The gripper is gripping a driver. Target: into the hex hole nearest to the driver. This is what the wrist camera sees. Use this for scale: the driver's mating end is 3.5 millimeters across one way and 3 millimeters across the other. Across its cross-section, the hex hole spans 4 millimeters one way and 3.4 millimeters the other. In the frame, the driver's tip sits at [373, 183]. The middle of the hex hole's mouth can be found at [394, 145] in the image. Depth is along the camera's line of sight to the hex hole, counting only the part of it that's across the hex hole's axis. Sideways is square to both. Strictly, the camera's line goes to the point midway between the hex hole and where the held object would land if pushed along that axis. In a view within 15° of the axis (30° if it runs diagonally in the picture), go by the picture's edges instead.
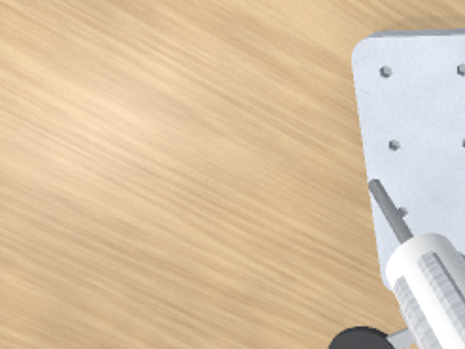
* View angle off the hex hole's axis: 26°
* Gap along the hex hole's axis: 27.5 mm
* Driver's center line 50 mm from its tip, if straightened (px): [303, 301]
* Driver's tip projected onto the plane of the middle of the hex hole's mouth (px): [396, 145]

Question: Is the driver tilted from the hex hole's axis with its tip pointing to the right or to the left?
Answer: Left

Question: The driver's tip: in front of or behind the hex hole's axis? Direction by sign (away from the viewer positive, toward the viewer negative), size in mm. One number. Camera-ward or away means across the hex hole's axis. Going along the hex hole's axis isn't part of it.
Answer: -0.4

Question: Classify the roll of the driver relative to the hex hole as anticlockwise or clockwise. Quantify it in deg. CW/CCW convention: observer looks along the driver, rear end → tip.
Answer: Can't tell exactly from this view: probably between 7° clockwise and 37° anticlockwise. A closer look or another angle would help.
